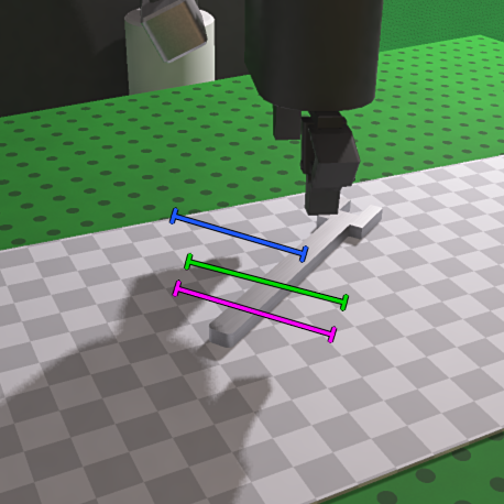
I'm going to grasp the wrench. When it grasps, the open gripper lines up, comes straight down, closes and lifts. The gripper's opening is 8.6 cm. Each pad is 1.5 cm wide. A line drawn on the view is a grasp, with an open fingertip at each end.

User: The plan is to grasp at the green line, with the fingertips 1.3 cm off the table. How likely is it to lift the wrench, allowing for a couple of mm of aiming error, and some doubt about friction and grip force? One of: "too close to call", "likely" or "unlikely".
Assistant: unlikely
